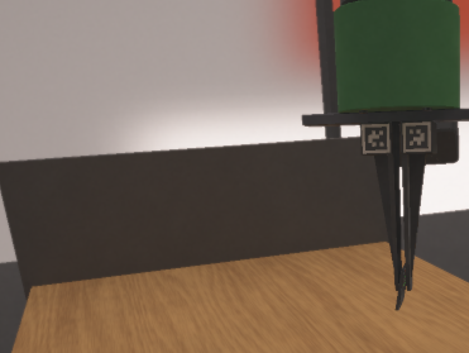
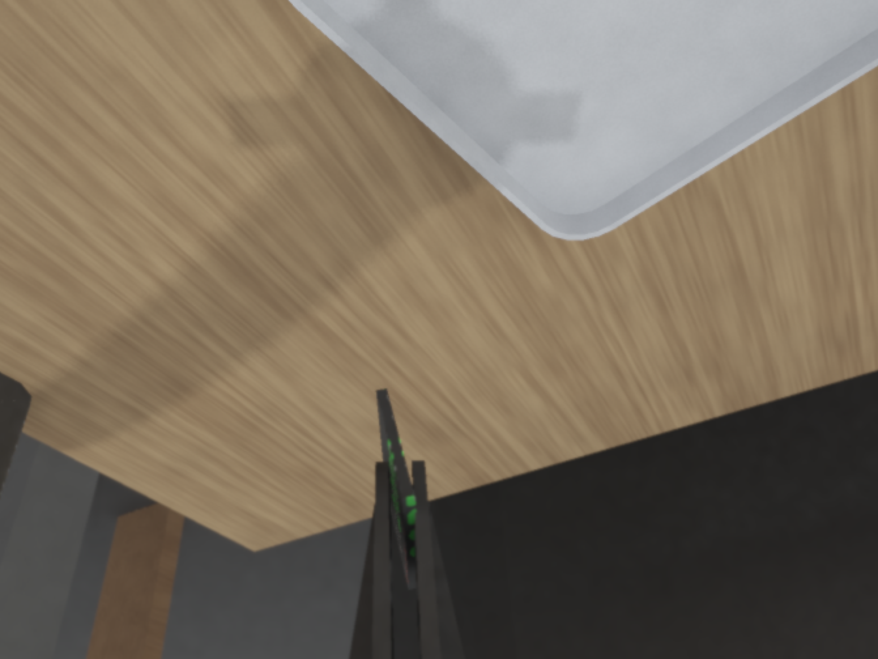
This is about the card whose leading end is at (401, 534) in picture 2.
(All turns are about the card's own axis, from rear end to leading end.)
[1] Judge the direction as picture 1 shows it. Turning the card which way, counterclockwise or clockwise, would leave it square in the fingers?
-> Counterclockwise

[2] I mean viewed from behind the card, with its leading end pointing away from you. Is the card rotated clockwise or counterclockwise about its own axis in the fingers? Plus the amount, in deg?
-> Counterclockwise, 10 deg

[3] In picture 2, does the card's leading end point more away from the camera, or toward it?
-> Away

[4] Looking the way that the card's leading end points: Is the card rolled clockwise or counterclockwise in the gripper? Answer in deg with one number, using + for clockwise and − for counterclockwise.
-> -10
